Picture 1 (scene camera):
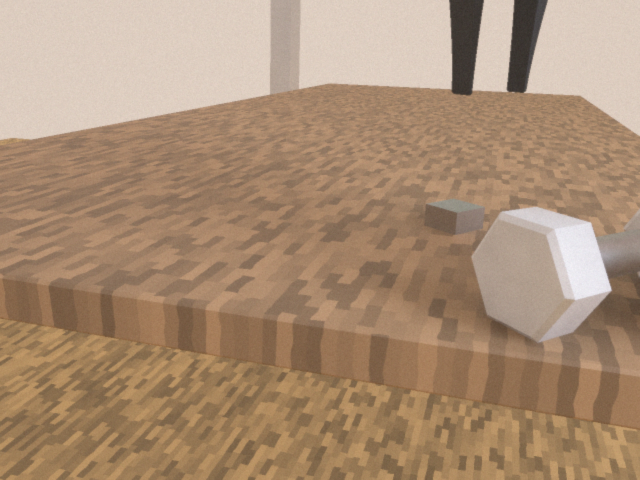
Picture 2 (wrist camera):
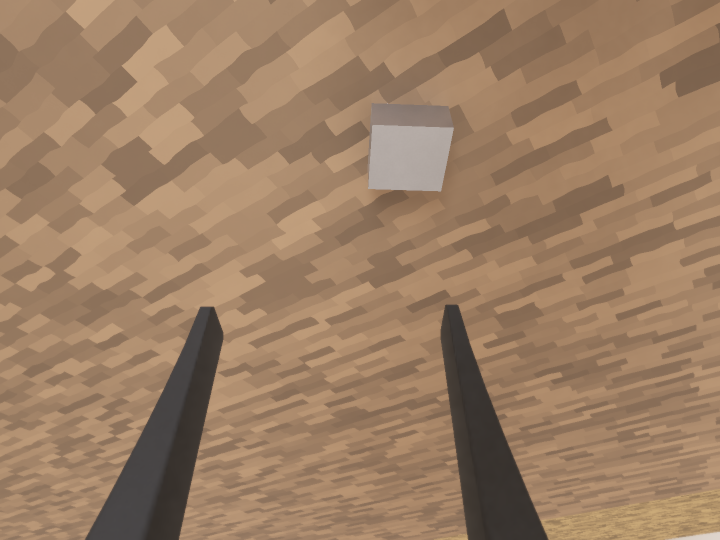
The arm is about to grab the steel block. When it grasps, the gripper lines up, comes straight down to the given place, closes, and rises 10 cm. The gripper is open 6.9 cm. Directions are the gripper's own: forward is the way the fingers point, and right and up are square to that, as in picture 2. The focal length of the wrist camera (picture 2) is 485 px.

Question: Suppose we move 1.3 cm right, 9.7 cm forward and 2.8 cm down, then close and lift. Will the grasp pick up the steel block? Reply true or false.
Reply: false

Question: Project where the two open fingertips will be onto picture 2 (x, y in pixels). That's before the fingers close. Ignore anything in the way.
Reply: (297, 197) and (438, 196)

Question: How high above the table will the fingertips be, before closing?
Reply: 0.7 cm

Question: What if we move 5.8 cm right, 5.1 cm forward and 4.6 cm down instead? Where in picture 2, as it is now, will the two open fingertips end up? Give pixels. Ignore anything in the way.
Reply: (392, 292) and (546, 290)

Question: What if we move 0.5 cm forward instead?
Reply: (222, 306) and (440, 305)

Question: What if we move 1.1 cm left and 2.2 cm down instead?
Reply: (200, 359) and (402, 358)

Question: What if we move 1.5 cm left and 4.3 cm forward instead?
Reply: (201, 227) and (388, 226)
